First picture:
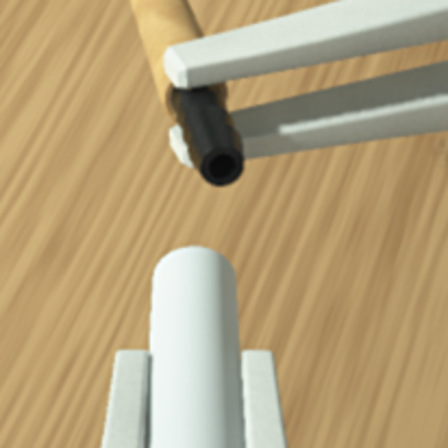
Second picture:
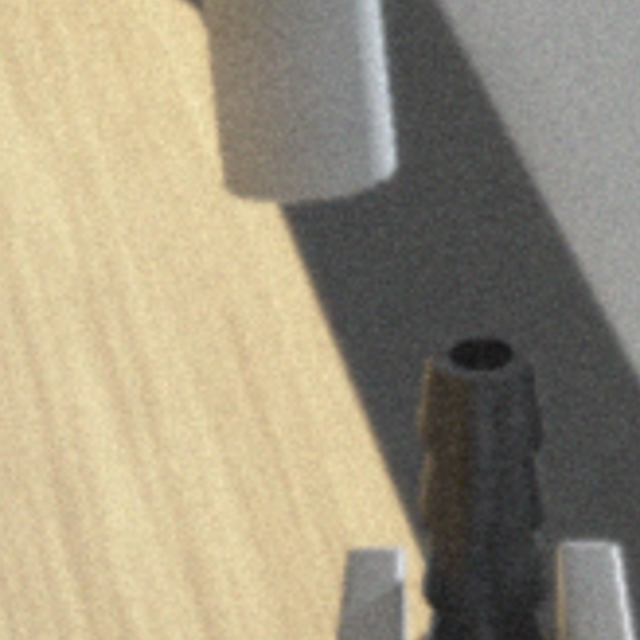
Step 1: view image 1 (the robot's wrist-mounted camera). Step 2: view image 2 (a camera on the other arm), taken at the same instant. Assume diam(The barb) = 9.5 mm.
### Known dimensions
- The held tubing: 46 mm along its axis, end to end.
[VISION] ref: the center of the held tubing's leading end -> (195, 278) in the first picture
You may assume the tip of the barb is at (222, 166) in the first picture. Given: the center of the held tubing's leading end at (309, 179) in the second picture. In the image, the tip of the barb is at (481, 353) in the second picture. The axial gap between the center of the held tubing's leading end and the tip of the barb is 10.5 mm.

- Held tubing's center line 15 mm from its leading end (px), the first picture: (195, 352)
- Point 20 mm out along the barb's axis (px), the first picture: (249, 237)
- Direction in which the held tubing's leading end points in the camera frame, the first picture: [0.01, -0.41, 0.91]
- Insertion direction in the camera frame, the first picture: [-0.16, -0.32, 0.94]
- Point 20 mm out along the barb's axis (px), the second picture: (478, 93)
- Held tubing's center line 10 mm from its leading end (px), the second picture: (295, 46)
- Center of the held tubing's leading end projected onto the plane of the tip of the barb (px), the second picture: (314, 307)
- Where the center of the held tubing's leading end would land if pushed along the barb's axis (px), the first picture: (184, 239)
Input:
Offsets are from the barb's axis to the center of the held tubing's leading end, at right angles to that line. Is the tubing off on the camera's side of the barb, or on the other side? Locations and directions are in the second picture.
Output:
the other side
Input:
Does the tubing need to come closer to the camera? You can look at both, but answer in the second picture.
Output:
Yes.
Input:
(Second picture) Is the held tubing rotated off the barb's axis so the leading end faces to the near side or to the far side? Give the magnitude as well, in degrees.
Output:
10° to the near side
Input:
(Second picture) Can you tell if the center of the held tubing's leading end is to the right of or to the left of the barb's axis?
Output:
Left
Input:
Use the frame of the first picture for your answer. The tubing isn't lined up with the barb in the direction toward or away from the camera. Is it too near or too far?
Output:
Too far
